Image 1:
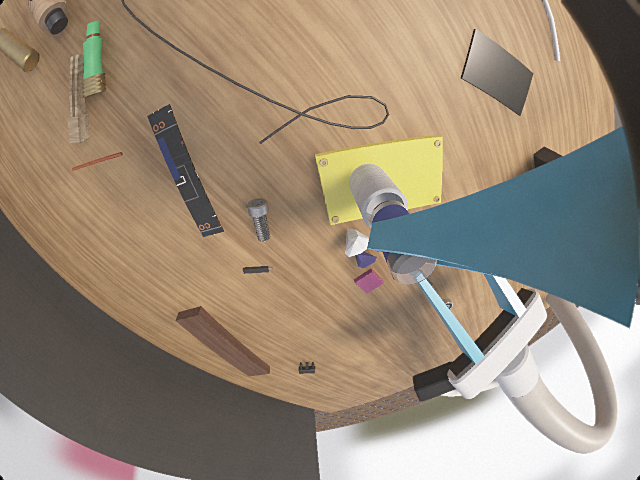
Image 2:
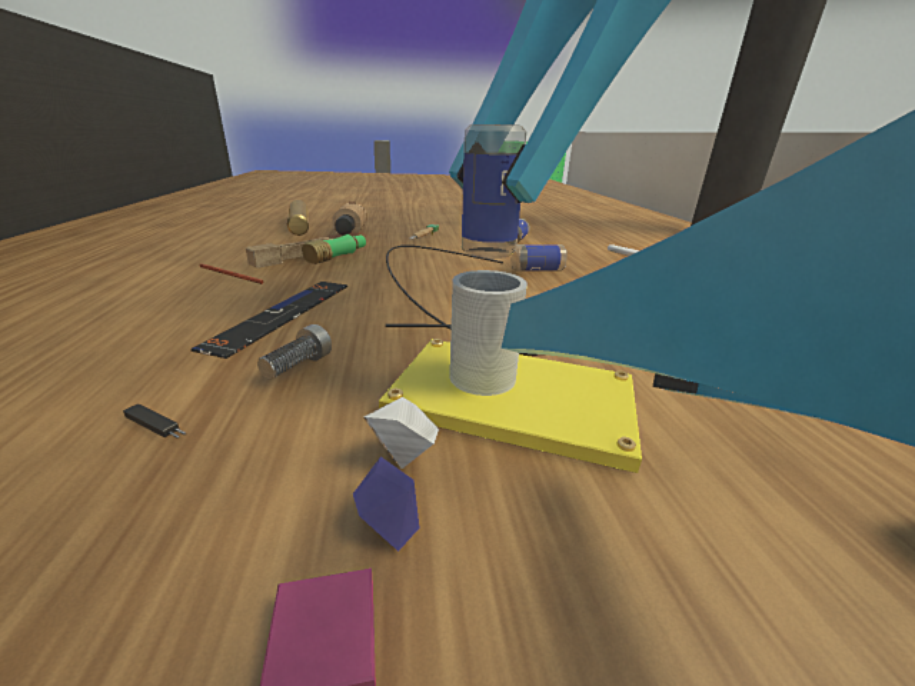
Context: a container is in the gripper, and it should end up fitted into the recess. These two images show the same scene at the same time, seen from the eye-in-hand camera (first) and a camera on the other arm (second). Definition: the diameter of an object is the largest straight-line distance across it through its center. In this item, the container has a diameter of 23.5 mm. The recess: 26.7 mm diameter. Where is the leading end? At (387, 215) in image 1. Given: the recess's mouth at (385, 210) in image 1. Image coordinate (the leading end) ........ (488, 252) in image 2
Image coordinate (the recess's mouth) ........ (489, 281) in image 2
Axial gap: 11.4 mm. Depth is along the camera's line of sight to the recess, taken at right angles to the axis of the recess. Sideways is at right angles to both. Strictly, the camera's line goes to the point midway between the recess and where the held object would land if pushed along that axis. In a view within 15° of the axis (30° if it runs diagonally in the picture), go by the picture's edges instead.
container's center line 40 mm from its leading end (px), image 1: (410, 258)
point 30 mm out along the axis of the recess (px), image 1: (401, 236)
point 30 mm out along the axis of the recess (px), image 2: (494, 209)
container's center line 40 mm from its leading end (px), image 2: (494, 150)
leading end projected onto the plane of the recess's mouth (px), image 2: (486, 278)
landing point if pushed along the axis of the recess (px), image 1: (382, 206)

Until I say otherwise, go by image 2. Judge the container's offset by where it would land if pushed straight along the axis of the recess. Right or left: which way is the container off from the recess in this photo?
It's off to the left.

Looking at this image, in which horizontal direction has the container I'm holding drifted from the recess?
To the left.

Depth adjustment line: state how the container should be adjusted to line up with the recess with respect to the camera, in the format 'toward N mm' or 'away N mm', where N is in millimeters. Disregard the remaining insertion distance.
toward 4 mm

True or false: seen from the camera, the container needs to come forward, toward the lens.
True
